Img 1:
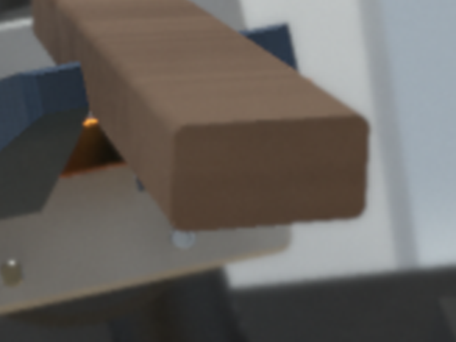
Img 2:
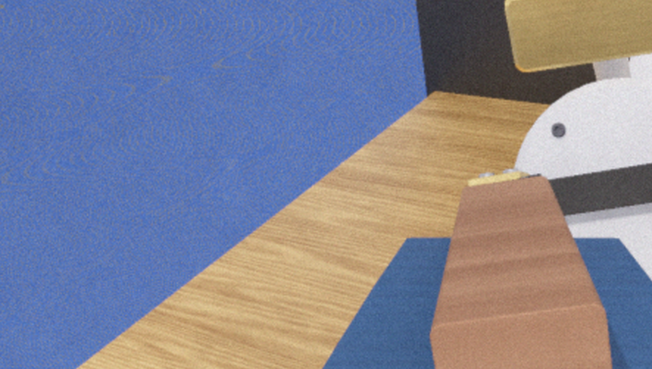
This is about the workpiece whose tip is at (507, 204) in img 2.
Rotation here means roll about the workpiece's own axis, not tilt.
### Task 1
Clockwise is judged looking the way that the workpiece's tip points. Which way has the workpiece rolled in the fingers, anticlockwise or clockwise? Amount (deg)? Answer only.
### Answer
Anticlockwise, 8.0 degrees

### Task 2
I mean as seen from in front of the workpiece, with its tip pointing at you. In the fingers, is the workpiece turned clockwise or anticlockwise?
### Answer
Clockwise

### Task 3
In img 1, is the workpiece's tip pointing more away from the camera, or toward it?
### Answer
Toward

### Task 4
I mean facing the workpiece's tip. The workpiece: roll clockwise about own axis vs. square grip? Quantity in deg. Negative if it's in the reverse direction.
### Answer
8.0

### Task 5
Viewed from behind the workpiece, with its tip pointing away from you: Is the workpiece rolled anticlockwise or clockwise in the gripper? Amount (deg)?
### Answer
Anticlockwise, 8.0 degrees
